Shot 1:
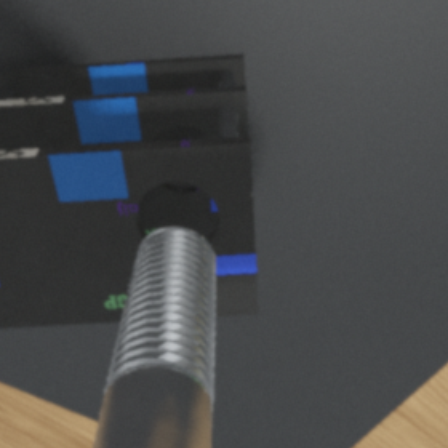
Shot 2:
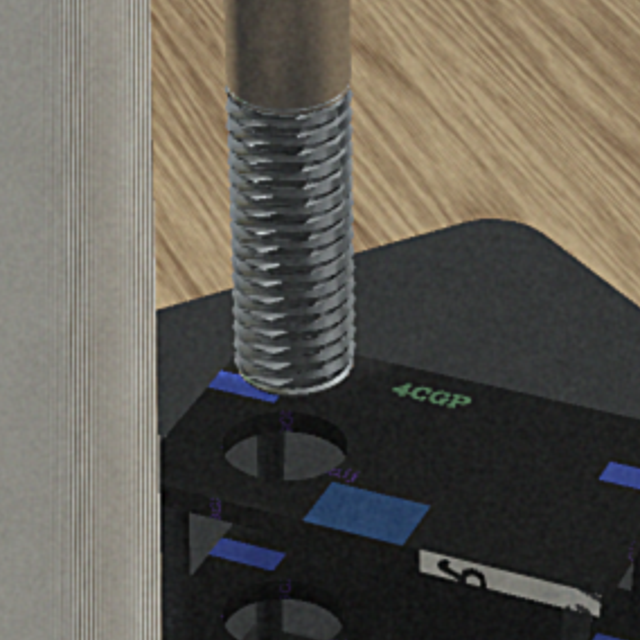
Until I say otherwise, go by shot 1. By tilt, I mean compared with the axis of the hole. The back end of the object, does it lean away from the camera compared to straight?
No

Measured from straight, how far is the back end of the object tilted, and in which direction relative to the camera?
4°, toward the camera

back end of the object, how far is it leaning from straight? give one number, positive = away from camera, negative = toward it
-4°

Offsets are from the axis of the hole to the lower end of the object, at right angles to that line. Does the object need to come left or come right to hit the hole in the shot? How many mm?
Left, 0.7 mm

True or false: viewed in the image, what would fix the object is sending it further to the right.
False

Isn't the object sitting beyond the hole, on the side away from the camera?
Yes

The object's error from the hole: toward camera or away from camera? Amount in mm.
Away from camera, 3.7 mm.

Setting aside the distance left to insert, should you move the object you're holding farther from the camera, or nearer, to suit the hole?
Nearer
